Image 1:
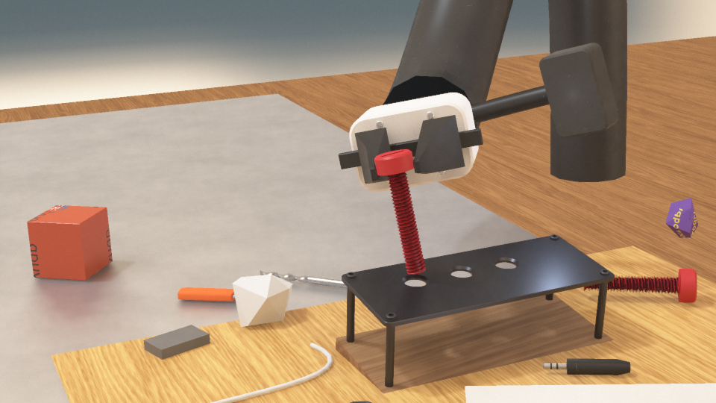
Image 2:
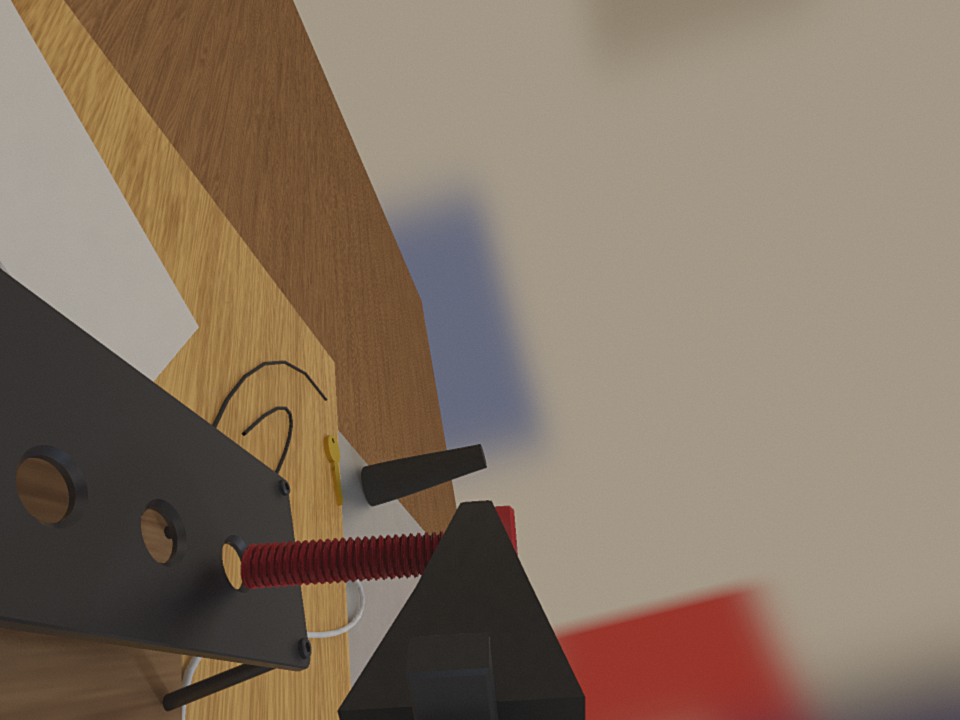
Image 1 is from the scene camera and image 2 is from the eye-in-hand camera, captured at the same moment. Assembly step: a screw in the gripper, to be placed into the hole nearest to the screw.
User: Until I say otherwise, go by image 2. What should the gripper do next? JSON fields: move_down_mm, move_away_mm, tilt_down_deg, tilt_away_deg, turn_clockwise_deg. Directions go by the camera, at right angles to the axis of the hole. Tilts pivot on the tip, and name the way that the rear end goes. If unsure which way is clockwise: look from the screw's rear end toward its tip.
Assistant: {"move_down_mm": -1.8, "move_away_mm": 3.0, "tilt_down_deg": -17, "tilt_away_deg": 0, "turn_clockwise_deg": 0}
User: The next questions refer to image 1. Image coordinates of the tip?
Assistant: [416, 271]
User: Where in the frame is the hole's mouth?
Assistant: [415, 280]
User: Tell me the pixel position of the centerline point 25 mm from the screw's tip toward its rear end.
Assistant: [408, 232]
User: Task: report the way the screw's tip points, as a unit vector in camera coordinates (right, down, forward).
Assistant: [0.20, 0.96, 0.19]
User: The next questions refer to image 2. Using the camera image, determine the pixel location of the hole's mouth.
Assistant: [238, 563]
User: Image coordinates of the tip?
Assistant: [249, 566]
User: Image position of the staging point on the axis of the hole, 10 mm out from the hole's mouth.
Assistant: [272, 550]
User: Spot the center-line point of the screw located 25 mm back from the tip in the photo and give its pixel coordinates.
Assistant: [339, 560]
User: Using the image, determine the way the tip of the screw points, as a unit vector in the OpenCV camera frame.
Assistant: [-1.00, 0.08, 0.03]
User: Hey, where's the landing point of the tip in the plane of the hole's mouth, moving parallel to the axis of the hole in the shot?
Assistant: [235, 571]
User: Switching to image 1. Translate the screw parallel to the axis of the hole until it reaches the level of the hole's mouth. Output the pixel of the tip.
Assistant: [416, 278]
